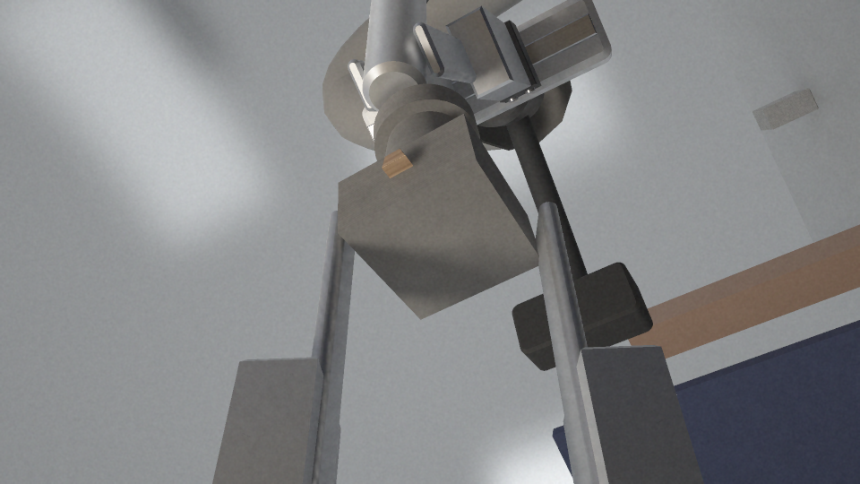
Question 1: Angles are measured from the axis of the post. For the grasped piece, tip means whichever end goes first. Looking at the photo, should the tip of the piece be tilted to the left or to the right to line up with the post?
To the right.
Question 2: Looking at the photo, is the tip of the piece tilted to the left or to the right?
To the left.
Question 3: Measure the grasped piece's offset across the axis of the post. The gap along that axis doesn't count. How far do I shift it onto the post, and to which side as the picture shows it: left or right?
8.7 mm to the left
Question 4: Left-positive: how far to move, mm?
8.7 mm
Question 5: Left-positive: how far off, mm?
-8.7 mm
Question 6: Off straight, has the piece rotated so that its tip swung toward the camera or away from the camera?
Away from the camera
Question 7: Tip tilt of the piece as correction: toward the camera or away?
As correction, the tip should be tilted 6° toward the camera.
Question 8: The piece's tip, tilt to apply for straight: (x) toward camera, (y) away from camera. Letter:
x
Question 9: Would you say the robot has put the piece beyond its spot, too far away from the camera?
Yes
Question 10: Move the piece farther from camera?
No
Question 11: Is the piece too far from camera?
Yes
